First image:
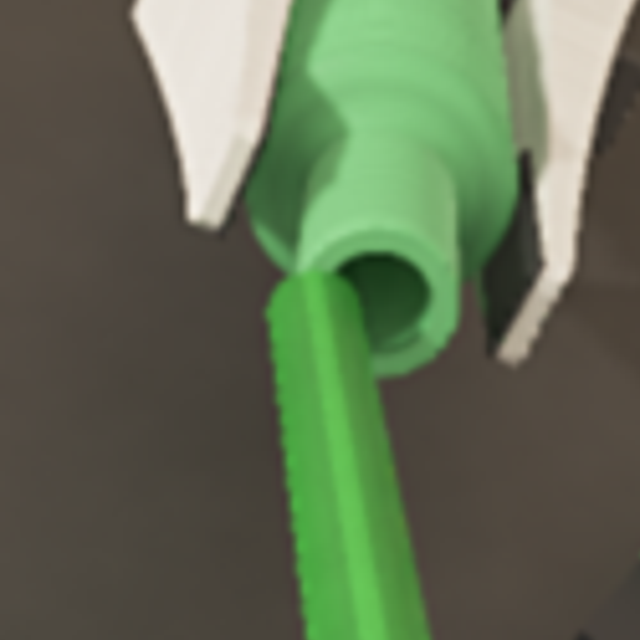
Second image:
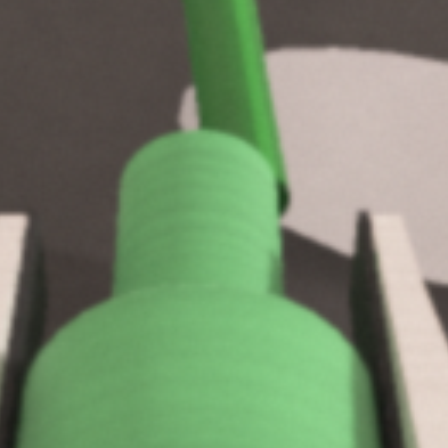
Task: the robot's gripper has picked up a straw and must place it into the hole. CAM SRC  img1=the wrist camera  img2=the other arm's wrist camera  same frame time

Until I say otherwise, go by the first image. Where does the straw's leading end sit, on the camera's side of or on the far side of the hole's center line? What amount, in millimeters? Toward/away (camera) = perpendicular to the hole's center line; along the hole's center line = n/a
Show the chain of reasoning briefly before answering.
The first image: tip at [314, 312], hole at [377, 304]
The second image: tip at [249, 202], hole at [198, 191]
Let g be the gap along the axis, d the offset away from the first image's camera, and s the offset to the right in the first image
s ≈ -7.5 mm
In the first image it looks 1.2 mm out along the axis: 0.42 g + 0.91 d + 0.03 s = 1.2
In the second image it looks -1.5 mm out along the axis: 0.63 g - 0.72 d + 0.29 s = -1.5
Solving: g = 1.9 mm, d = 0.7 mm
Answer: 0.7 mm to the far side
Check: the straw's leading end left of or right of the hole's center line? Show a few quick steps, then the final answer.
Tip at [314, 312], hole at [377, 304]
Gap along the axis ≈ 1.9 mm
Pushed straight in, it lands at [315, 305]
Its miss has a component of 62.1 px left
Scale that way ≈ 8.33 px/mm
Offset = 62.1 / 8.33 = 7.5 mm
Answer: left
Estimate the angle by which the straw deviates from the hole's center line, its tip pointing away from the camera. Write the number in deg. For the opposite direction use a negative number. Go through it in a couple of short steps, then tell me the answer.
Tip at [314, 312]
50 mm back along its center line: [348, 516]
If it were straight, that would be at [297, 532]
The difference has a component of 17.2 px towards the camera
At about 8.66 px/mm, that's 17.2 / 8.66 = 2.0 mm
Its back end leans asin(2.0 / 50) = 2° that way, so its tip points away from the camera
Answer: 2
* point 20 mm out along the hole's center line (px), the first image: [375, 381]
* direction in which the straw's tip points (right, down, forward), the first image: [-0.11, -0.60, 0.80]
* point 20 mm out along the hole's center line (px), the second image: [198, 100]
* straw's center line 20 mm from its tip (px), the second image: [234, 104]
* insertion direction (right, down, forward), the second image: [0.00, 0.66, -0.75]
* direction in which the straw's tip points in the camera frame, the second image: [0.08, 0.71, -0.70]
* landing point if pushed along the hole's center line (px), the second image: [250, 212]
